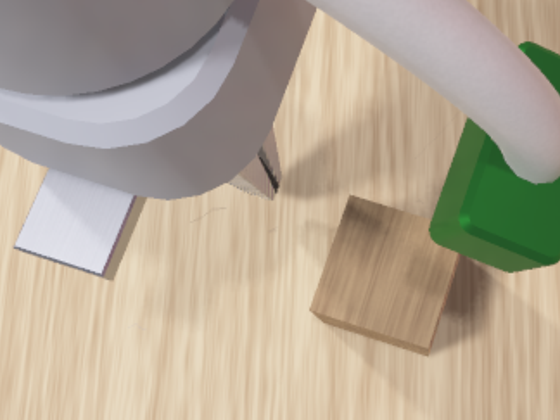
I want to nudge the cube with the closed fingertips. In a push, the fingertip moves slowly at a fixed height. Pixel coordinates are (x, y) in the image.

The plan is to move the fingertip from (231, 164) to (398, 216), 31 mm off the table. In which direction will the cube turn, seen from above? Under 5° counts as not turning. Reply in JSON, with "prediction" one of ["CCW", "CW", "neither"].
{"prediction": "CW"}
